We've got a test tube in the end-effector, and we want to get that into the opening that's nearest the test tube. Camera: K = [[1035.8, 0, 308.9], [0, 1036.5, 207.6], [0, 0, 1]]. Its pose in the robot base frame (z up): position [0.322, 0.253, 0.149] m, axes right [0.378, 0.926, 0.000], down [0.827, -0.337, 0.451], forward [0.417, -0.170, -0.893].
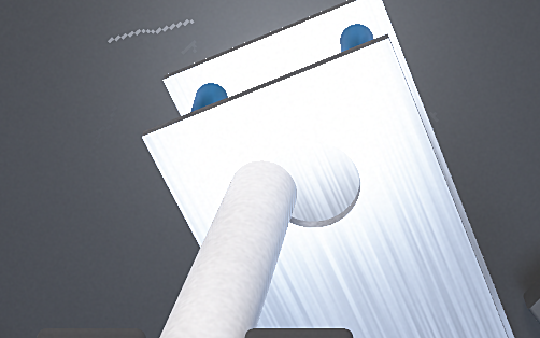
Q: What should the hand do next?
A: Swing the test tube's tail end 7.3° right, pivoting on its tip. Move the test tube 6.4 mm right. Then slide it straight in.
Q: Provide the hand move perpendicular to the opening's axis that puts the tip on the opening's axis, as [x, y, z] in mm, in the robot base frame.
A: [2.4, 6.0, 0.0]
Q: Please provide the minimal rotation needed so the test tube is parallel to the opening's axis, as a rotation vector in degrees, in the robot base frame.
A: [-7, 3, 0]
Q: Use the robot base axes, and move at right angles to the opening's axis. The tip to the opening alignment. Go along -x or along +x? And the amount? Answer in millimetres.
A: 2.4 mm +x
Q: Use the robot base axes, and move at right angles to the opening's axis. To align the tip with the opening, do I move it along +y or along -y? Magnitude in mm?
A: 6.0 mm +y
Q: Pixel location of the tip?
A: (264, 188)
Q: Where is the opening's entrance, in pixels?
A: (313, 185)
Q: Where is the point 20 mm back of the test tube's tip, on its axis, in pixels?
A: (236, 263)
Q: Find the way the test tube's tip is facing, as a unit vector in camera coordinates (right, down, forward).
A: [0.13, -0.45, 0.88]
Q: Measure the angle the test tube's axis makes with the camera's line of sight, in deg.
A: 27.6
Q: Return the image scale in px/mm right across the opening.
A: 7.5
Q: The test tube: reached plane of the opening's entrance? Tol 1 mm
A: Yes
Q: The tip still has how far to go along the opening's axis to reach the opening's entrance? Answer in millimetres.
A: 0.7 mm
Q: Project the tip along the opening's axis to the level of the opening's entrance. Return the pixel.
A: (264, 186)
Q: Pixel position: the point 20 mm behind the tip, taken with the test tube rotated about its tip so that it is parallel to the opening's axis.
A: (257, 263)
